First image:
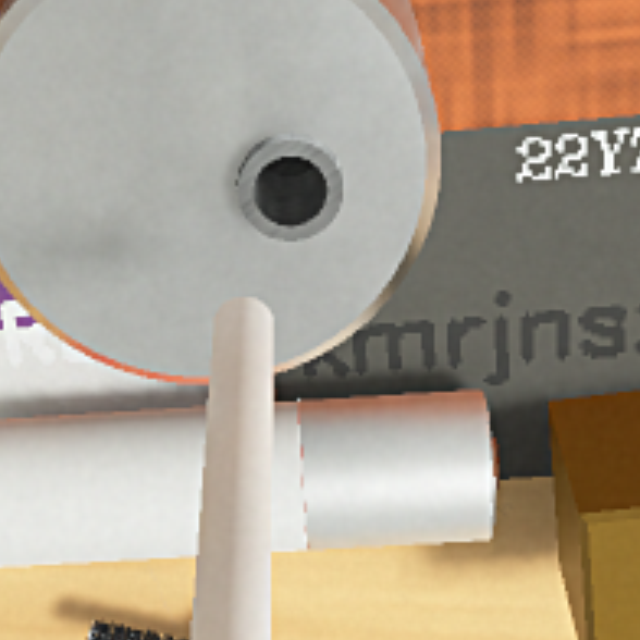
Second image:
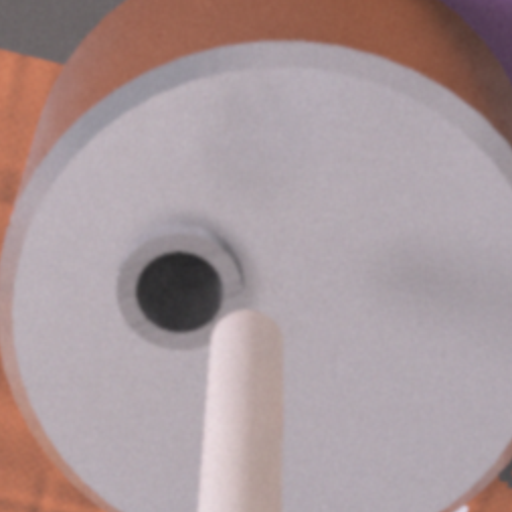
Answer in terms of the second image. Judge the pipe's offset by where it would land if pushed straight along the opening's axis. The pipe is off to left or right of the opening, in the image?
Right
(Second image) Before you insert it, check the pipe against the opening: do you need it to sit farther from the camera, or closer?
Farther
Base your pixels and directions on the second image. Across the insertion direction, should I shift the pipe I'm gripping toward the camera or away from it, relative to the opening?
I should shift it away from the camera.
